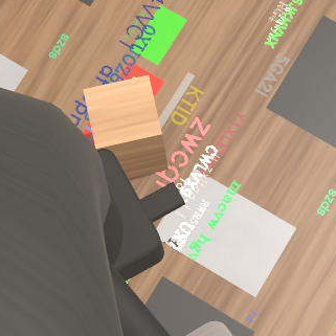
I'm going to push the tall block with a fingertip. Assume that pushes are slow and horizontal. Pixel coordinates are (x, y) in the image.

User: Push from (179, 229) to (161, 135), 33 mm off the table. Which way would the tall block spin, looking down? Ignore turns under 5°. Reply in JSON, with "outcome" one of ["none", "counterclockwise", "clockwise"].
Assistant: {"outcome": "counterclockwise"}
